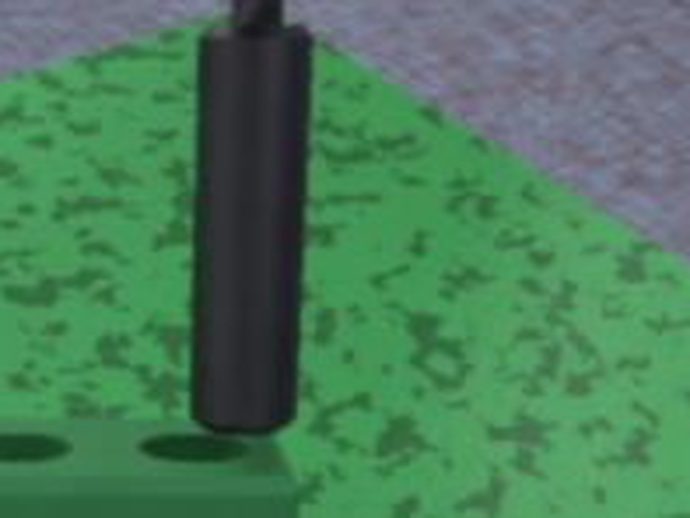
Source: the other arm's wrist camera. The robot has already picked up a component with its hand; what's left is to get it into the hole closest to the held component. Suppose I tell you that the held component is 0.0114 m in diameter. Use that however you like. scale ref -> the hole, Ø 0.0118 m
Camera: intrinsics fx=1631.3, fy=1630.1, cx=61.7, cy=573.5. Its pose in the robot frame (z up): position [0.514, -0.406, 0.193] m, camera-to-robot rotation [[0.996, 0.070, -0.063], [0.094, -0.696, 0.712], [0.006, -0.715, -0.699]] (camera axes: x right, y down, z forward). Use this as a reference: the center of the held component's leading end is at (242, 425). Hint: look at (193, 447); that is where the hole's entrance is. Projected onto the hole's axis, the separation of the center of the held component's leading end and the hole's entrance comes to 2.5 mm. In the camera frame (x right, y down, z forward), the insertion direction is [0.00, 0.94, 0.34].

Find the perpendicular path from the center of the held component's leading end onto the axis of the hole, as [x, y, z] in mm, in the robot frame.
[-5.0, -0.3, -0.1]
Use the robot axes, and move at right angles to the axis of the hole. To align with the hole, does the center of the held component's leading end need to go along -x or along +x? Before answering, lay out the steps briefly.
Move right ≈ -5.0 mm, along [1.00, 0.00, 0.05]
Move to the far side ≈ -0.3 mm, along [0.02, 0.91, -0.41]
x: -5.0 × 1.0 + -0.3 × 0.02 = -5.0 mm
Final answer: -x
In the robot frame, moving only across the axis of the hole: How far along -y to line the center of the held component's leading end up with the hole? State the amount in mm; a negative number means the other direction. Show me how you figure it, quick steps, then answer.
Move right ≈ -5.0 mm, along [1.00, 0.00, 0.05]
Move to the far side ≈ -0.3 mm, along [0.02, 0.91, -0.41]
y: -5.0 × 0.0 + -0.3 × 0.91 = -0.3 mm
Final answer: 0.3
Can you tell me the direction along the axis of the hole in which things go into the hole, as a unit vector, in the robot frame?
[0.04, -0.41, -0.91]
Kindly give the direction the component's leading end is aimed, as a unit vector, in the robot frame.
[0.05, -0.42, -0.90]
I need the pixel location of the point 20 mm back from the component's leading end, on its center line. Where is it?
(248, 234)
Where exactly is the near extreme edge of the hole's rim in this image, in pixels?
(192, 462)
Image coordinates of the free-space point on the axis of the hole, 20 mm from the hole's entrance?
(198, 258)
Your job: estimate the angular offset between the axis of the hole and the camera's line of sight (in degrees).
75
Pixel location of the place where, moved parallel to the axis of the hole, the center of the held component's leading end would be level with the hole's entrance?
(241, 448)
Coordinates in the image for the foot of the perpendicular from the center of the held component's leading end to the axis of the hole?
(194, 425)
